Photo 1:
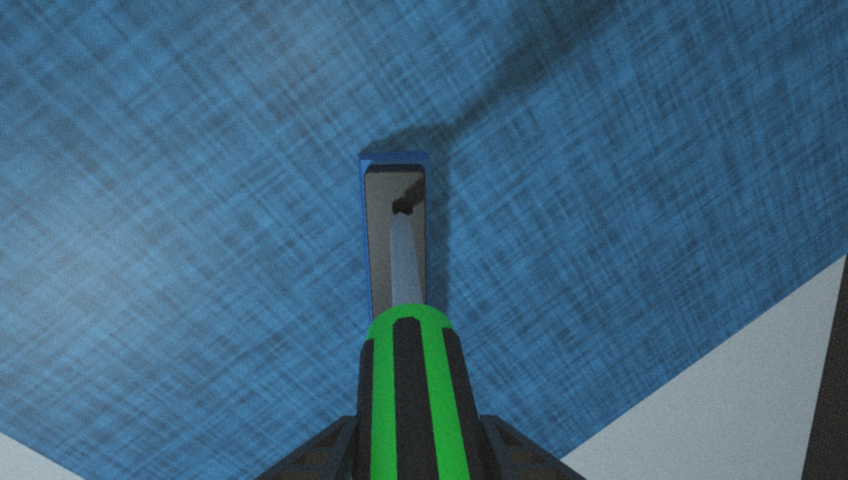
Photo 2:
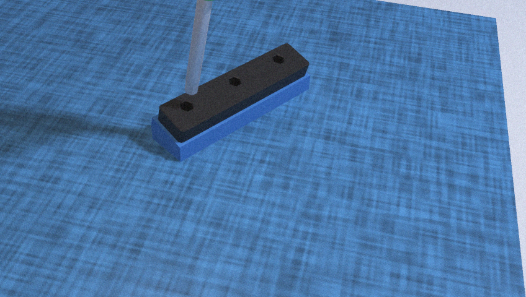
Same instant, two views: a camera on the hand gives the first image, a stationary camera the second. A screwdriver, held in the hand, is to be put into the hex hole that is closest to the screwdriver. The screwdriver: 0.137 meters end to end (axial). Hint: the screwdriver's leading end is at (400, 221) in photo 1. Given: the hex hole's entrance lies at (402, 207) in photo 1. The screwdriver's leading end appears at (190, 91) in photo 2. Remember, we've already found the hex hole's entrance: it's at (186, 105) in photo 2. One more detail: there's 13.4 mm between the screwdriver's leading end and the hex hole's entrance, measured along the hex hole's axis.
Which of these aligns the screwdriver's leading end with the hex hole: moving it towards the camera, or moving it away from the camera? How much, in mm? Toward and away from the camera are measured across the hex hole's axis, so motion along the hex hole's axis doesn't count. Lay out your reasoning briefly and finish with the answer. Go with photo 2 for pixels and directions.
Photo 2: leading end at (190, 91), hex hole at (186, 105)
Photo 1: leading end at (400, 221), hex hole at (402, 207)
Let g be the gap along the axis, d the offset away from photo 2's camera, and s the offset to the right in photo 2
s ≈ 1.0 mm
In photo 2 it looks 9.2 mm out along the axis: 0.66 g + 0.75 d = 9.2
In photo 1 it looks -0.2 mm across the axis (right is positive): 0.79 d - 0.61 s = -0.2
Solving: g = 13.3 mm, d = 0.5 mm
So: Towards, 0.5 mm

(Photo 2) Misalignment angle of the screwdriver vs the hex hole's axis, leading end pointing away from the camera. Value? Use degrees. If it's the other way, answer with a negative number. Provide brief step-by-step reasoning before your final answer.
If it were straight, the screwdriver would be seen about 43° from end-on
It's seen about 48° from end-on
Its back end leans 48 - 43 = 5° away from the camera, so its leading end points towards the camera
So: -5

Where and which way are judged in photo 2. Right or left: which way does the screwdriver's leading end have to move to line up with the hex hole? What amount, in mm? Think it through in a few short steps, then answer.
Leading end at (190, 91), hex hole at (186, 105)
Gap along the axis ≈ 13.4 mm
Pushed straight in, it lands at (188, 105)
Its miss has a component of 1.6 px right
Scale that way ≈ 1.59 px/mm
Offset = 1.6 / 1.59 = 1.0 mm
So: Left, 1.0 mm

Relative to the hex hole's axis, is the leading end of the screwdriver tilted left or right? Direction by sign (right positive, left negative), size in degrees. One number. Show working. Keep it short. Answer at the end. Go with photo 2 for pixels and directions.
Leading end at (190, 91)
50 mm back along its center line: (200, 25)
If it were straight, that would be at (201, 31)
The difference has a component of 1.1 px left
At about 1.81 px/mm, that's 1.1 / 1.81 = 0.6 mm
Its back end leans asin(0.6 / 50) = 1° that way, so its leading end points right
So: +1

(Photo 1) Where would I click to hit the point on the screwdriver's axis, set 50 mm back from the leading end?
(406, 287)

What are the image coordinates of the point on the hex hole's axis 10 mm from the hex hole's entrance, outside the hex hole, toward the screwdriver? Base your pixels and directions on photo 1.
(401, 215)

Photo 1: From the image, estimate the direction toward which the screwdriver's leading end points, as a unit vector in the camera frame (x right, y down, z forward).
[-0.09, -0.44, 0.90]

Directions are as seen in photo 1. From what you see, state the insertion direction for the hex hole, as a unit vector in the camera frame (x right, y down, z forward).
[-0.02, -0.39, 0.92]

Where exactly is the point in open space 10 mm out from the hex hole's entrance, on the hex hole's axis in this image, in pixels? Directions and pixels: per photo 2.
(188, 95)

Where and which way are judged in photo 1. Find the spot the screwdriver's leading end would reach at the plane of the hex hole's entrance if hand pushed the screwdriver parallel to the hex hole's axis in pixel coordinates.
(401, 210)
